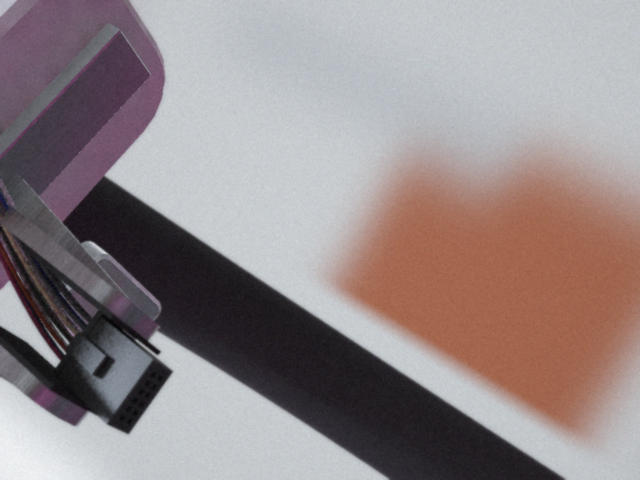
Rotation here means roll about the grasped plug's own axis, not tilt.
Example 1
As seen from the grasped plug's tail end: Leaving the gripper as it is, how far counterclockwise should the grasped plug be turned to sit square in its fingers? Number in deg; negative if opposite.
5.0

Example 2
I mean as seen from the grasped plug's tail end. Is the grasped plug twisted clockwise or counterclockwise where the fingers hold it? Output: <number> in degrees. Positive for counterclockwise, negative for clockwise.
-5.0

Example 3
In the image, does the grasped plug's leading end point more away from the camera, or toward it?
Toward
